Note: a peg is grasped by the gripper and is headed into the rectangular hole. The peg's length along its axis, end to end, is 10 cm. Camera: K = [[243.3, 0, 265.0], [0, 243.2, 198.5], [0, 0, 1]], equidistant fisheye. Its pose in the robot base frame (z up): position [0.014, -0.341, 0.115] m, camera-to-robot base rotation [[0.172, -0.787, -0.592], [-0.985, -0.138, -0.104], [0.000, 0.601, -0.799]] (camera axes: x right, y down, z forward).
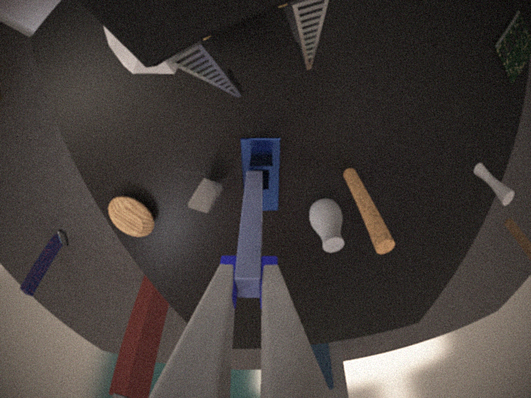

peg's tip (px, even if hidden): [254, 180]
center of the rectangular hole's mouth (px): [261, 179]
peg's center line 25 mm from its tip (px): [253, 199]
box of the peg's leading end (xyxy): [247, 171, 261, 189]
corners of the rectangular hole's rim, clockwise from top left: [253, 169], [269, 169], [268, 189], [253, 189]
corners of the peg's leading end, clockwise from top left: [247, 171], [261, 171], [261, 189], [248, 189]
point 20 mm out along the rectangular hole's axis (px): [260, 194]
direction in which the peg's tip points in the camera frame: [0.00, -0.60, 0.80]
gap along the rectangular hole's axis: 1.4 mm
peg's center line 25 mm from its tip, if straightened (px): [253, 199]
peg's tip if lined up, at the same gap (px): [261, 180]
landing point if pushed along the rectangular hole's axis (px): [254, 179]

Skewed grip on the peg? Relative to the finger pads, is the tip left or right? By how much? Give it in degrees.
0°

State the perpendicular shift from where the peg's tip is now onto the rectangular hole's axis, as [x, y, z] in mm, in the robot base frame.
[1.0, -5.1, 0.0]

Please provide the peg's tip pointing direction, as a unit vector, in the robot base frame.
[0.00, 0.00, -1.00]

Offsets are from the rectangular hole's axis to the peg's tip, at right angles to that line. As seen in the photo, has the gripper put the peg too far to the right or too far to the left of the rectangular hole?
It has put it too far to the left.

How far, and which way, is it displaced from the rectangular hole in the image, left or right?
5.2 mm left

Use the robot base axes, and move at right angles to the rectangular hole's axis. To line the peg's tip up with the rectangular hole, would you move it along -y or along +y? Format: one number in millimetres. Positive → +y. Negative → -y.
-5.1

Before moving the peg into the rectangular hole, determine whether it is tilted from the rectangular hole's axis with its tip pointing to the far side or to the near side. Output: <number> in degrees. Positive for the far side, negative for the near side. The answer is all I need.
0

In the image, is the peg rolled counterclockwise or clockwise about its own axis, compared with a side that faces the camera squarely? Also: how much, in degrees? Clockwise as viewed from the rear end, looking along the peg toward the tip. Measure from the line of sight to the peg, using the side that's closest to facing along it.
5° counterclockwise
